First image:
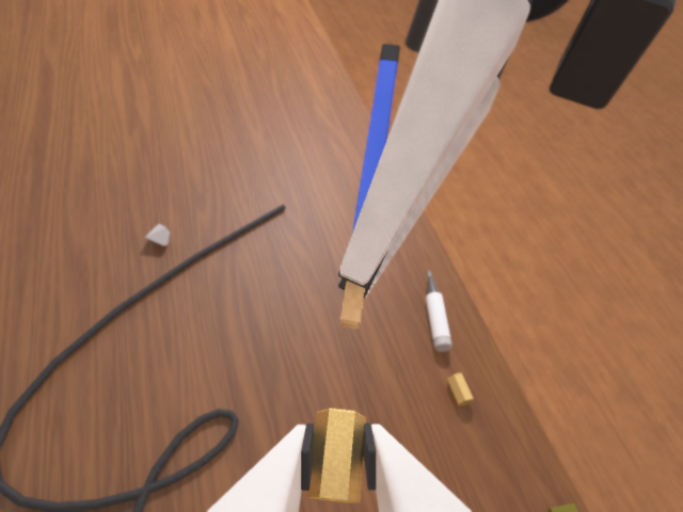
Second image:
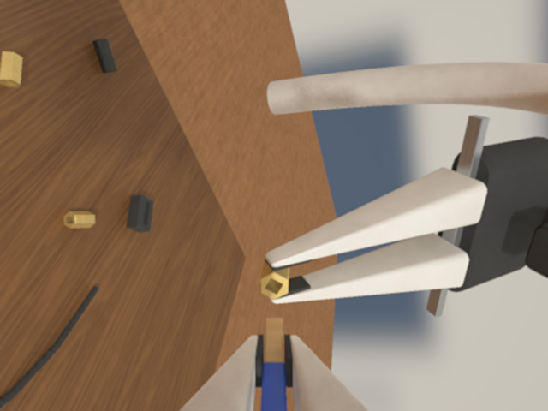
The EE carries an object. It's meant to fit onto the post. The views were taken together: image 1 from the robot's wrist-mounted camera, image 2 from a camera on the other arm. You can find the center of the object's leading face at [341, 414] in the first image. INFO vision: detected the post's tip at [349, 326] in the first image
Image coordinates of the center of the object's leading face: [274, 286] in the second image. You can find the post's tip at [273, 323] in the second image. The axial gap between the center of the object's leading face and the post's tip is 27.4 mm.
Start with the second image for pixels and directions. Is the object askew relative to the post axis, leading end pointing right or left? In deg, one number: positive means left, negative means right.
+4
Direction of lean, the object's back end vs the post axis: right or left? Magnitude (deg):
Right, 4°
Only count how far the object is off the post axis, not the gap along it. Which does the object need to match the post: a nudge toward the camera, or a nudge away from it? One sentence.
It needs a nudge away from the camera.
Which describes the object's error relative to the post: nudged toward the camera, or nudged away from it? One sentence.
It's nudged toward the camera.
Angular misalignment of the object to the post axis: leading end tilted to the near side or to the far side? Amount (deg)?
Far side, 3°
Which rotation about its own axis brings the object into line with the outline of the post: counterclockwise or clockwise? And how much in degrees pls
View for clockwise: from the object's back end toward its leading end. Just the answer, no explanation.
Clockwise, 29°
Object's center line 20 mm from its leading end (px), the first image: [334, 488]
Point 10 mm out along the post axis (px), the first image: [344, 356]
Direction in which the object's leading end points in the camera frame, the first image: [0.10, -0.86, 0.49]
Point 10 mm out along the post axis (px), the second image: [273, 309]
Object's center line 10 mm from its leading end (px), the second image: [275, 275]
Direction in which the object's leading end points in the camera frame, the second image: [-0.07, 0.34, -0.94]
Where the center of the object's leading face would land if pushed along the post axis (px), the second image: [274, 320]
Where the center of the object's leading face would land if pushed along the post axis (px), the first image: [354, 326]
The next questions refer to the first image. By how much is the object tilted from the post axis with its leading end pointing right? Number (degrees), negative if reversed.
-3
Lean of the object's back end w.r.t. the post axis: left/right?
Right
